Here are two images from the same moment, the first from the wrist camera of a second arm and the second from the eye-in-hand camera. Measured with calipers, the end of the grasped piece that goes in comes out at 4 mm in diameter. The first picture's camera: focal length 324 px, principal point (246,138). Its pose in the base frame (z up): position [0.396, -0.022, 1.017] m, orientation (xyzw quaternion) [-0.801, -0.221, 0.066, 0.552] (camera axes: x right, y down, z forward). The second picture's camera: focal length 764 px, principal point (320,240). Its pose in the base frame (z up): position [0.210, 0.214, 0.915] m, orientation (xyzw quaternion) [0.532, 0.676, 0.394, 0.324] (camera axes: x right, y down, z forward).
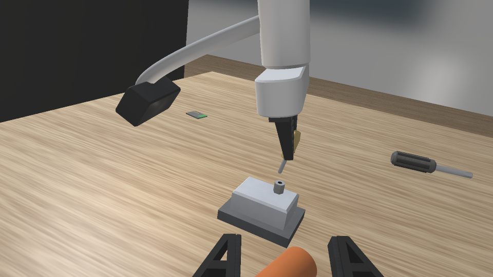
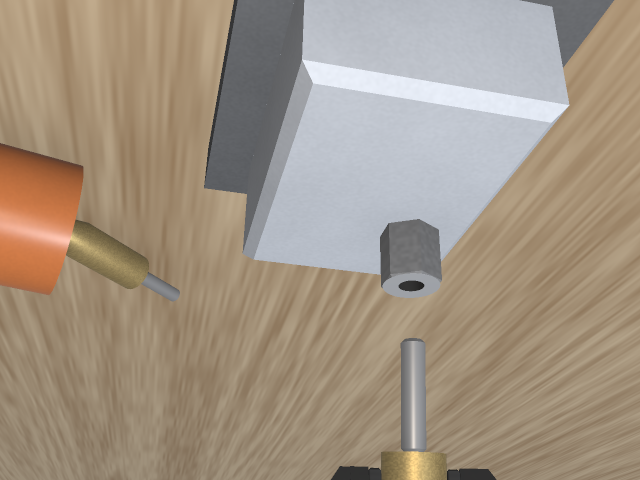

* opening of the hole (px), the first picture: (280,182)
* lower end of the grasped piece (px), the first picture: (279,172)
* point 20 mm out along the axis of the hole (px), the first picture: (283,165)
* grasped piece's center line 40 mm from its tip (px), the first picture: (294,138)
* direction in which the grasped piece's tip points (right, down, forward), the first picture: [-0.32, 0.85, 0.42]
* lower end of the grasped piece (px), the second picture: (412,339)
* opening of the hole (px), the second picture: (411,285)
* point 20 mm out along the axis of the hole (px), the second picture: (416,397)
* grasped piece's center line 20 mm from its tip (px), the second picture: (413,466)
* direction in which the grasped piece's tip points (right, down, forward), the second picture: [0.03, -0.95, 0.30]
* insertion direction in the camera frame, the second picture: [0.02, -0.88, 0.48]
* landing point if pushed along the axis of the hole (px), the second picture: (410,279)
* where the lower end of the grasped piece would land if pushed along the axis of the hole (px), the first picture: (277,182)
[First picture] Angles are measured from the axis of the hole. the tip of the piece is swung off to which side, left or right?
left
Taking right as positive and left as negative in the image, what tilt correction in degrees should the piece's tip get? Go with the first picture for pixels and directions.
11°
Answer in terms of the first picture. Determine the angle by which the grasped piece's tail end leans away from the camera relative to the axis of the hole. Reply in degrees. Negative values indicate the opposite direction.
-1
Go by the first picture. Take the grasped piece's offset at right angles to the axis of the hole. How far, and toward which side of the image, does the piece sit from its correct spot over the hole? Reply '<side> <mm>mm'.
left 2.6mm
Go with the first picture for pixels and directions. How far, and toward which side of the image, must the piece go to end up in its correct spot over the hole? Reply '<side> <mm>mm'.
right 2.6mm
